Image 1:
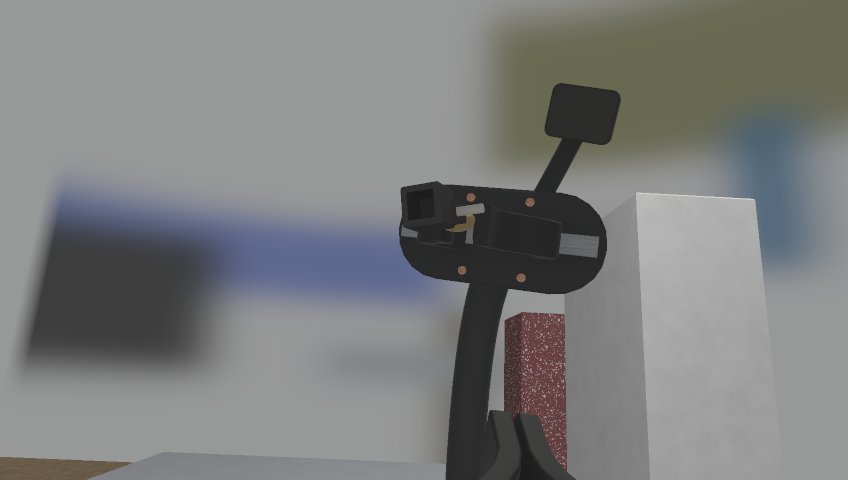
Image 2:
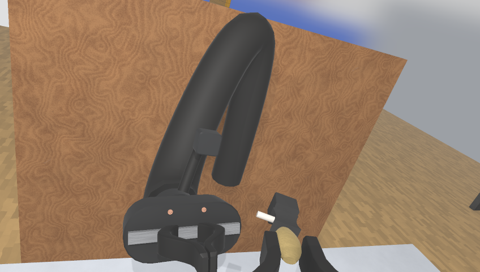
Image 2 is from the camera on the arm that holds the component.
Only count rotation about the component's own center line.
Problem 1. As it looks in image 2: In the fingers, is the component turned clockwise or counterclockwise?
Clockwise

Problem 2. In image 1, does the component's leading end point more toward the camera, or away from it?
Toward

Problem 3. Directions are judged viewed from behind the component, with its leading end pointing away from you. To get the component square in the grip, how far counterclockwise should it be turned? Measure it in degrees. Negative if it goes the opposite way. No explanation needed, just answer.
13

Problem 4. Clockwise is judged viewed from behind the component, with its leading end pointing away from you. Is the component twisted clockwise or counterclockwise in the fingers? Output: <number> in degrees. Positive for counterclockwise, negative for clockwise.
-13
